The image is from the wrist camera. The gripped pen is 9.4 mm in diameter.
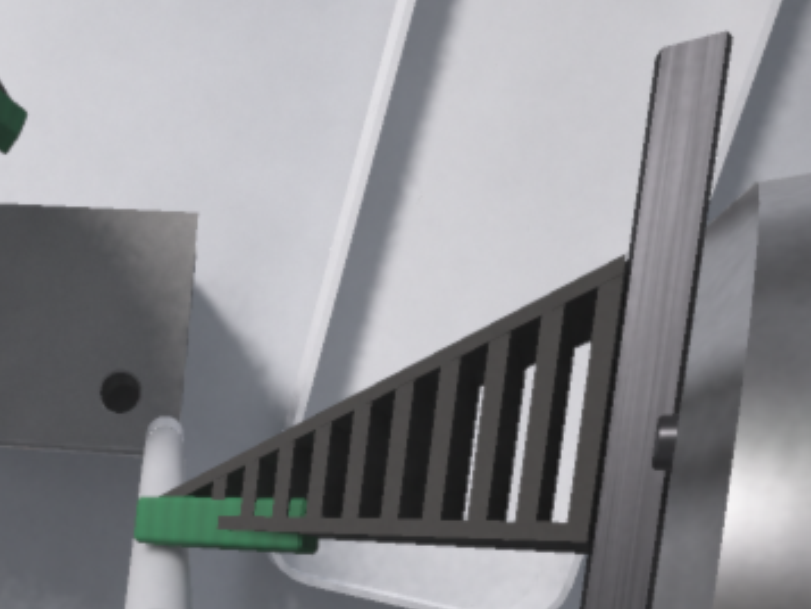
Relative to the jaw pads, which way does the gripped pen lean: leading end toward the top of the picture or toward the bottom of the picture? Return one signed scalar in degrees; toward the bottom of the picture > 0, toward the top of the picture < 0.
-24
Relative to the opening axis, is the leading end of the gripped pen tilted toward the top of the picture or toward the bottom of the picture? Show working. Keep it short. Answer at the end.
Leading end at (164, 434)
50 mm back along its center line: (162, 493)
If it were straight, that would be at (166, 420)
The difference has a component of 73.1 px toward the bottom of the picture
At about 5.19 px/mm, that's 73.1 / 5.19 = 14.1 mm
Its rear end leans asin(14.1 / 50) = 16° that way, so its leading end points toward the top of the picture
So: up
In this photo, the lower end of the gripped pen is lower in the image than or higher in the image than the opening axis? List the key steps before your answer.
Leading end at (164, 434), opening at (120, 392)
Gap along the axis ≈ 7.3 mm
Pushed straight in, it lands at (164, 435)
Its miss has a component of 43.2 px toward the bottom of the picture
Scale that way ≈ 3.89 px/mm
Offset = 43.2 / 3.89 = 11.1 mm
So: lower
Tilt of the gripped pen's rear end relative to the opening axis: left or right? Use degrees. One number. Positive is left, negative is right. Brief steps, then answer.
Leading end at (164, 434)
50 mm back along its center line: (162, 493)
If it were straight, that would be at (166, 420)
The difference has a component of 2.5 px left
At about 5.09 px/mm, that's 2.5 / 5.09 = 0.5 mm
Its rear end leans asin(0.5 / 50) = 1° that way, so its leading end points right
So: 1
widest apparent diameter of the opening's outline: 41 px
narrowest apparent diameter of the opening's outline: 39 px
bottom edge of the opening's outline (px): (119, 413)
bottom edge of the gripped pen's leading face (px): (164, 448)
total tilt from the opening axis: 16°
